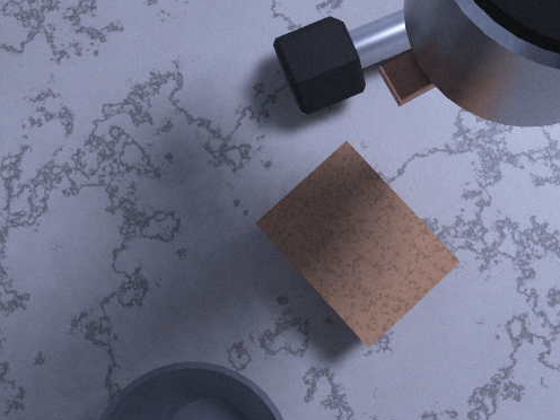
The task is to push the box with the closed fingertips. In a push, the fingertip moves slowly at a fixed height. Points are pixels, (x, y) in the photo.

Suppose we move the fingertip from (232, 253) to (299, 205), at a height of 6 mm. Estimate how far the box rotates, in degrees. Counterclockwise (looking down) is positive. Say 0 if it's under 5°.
-28
